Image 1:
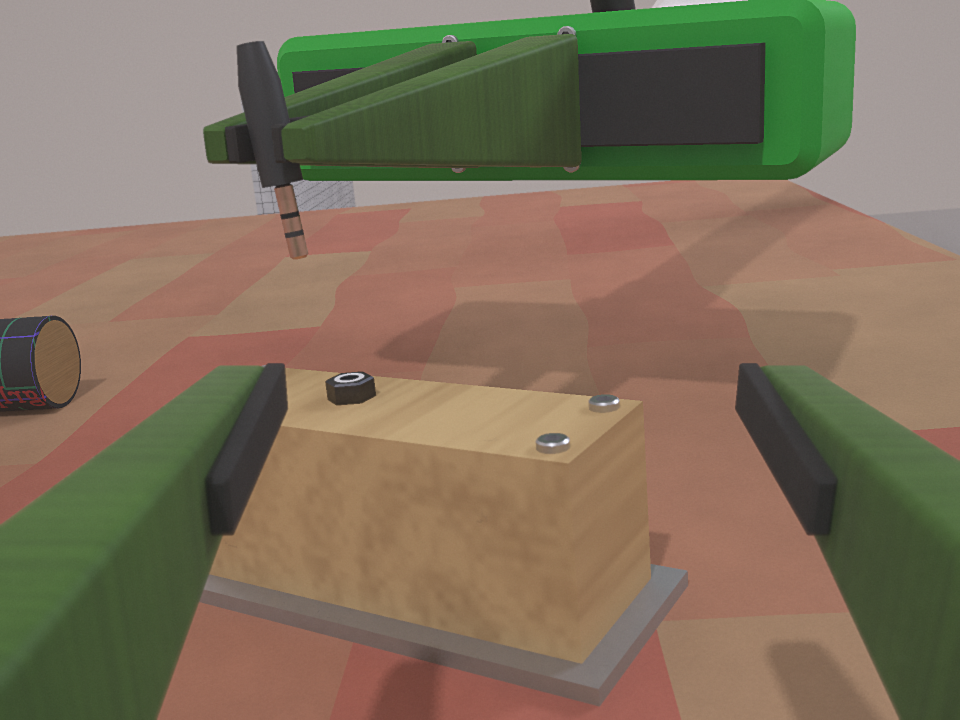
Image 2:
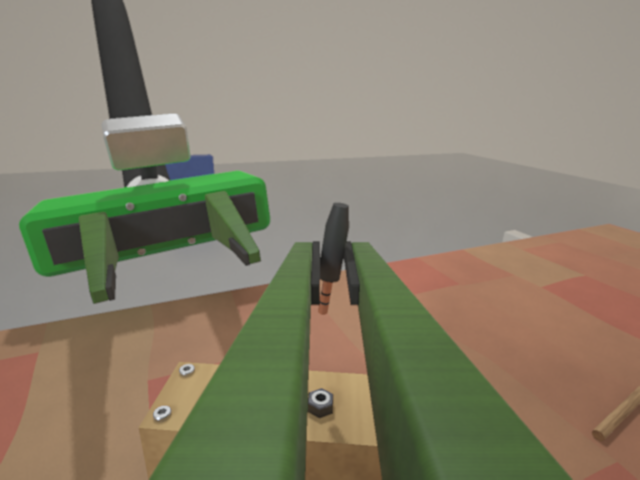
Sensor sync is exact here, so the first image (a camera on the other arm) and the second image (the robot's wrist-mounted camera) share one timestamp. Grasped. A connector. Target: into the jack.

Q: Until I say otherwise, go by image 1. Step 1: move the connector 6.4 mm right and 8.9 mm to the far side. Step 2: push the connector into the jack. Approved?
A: No. Tilt the connector's back end 5° right and 4° to the near side, pivoting on its lower end. Then make that move, and push it straight in.
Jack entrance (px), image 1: (349, 377)
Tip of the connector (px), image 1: (299, 258)
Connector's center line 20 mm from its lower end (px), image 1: (275, 151)
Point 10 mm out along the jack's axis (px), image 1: (343, 330)
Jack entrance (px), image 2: (320, 397)
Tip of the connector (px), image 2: (322, 313)
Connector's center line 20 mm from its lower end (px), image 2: (331, 261)
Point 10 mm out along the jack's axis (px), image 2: (321, 374)
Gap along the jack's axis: 27.0 mm
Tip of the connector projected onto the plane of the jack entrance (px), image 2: (320, 375)
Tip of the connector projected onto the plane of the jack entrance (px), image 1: (318, 394)
